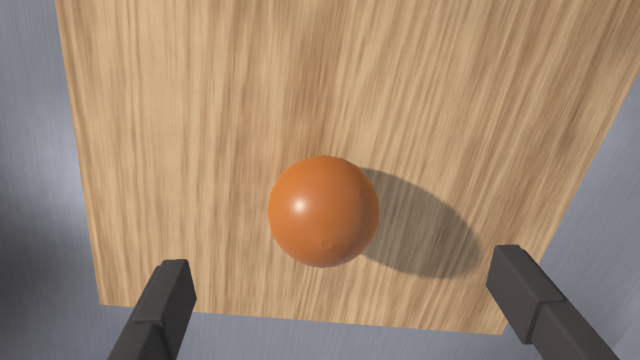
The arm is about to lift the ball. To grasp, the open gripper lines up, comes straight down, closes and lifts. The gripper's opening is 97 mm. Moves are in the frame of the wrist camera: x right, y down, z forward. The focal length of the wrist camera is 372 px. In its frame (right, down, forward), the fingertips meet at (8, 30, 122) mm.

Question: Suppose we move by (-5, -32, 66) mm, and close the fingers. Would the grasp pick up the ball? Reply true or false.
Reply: false

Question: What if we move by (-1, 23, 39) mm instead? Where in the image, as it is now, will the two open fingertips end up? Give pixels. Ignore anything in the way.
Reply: (222, 310) and (447, 299)

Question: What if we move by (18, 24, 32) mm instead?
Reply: (263, 318) and (497, 306)
